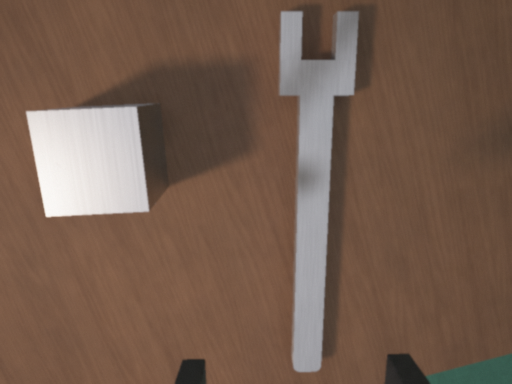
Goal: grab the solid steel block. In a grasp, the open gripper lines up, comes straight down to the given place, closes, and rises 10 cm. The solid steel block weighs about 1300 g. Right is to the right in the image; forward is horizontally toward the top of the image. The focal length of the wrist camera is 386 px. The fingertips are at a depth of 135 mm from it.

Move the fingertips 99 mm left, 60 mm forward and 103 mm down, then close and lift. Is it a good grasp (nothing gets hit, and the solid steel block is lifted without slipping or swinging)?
Yes
